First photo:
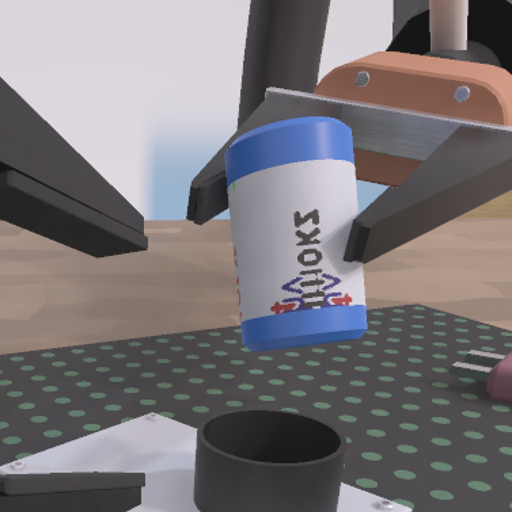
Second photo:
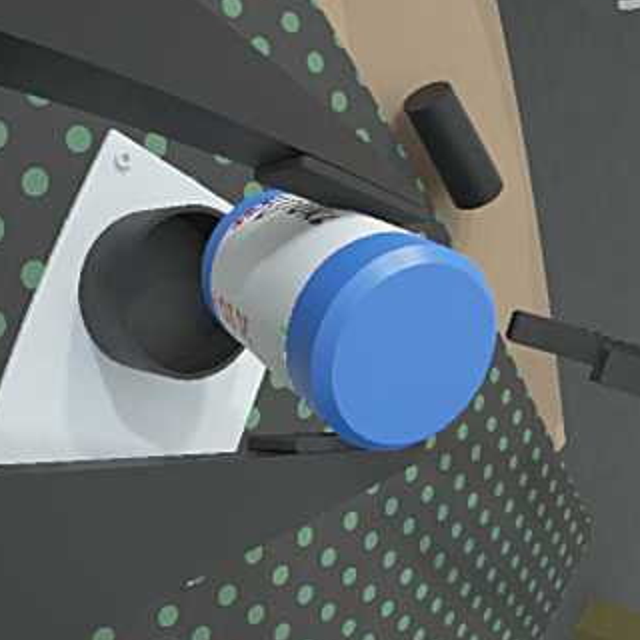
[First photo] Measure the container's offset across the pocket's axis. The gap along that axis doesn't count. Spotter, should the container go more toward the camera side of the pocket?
No

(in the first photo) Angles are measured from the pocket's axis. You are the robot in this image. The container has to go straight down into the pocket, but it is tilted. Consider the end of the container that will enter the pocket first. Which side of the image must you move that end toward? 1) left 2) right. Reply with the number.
1

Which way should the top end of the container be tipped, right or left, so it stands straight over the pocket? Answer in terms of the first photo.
It should be tipped right.

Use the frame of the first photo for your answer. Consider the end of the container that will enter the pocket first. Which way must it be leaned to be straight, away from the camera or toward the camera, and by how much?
Away from the camera, 17°

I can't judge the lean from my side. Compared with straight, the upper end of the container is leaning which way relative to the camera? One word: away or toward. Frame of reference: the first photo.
away

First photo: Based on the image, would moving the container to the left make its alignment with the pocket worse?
No
